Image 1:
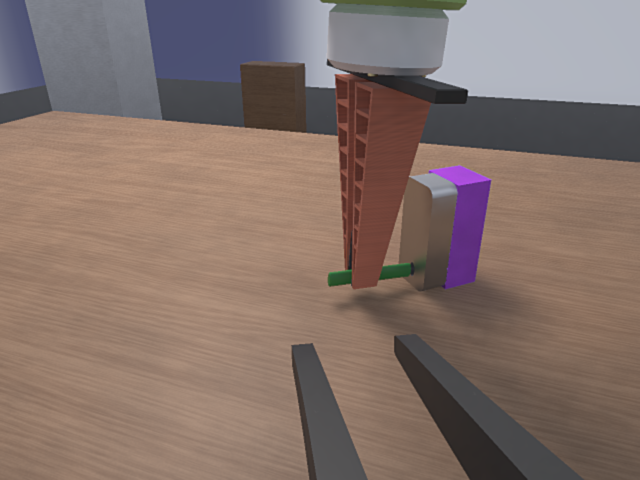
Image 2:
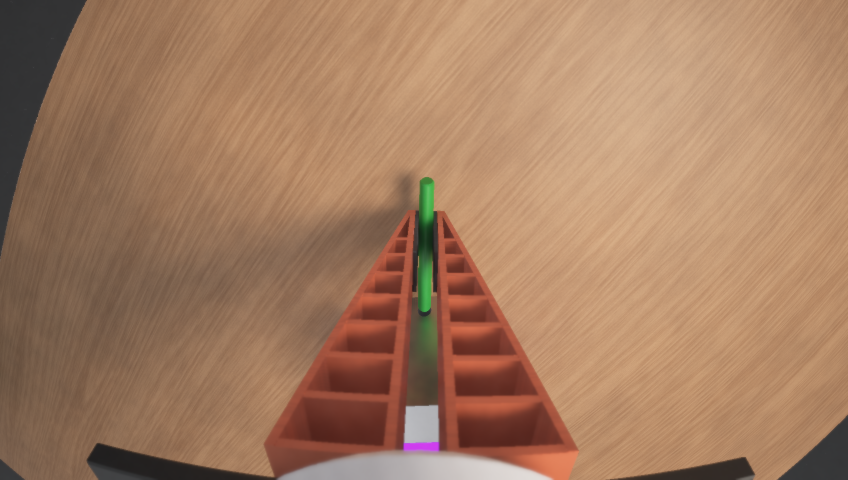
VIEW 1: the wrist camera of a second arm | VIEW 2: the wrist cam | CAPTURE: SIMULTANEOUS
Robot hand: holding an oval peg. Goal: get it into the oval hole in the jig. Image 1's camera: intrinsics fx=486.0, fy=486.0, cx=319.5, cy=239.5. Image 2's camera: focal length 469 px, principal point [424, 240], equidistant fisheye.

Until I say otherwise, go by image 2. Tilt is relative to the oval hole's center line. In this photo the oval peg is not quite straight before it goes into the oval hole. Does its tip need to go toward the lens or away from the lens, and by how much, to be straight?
Toward the lens, 4°
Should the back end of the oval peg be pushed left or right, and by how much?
Left, 5°
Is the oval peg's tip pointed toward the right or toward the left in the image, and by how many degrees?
Toward the left, 5°
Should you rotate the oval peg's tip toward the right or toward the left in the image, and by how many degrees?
Toward the right, 5°
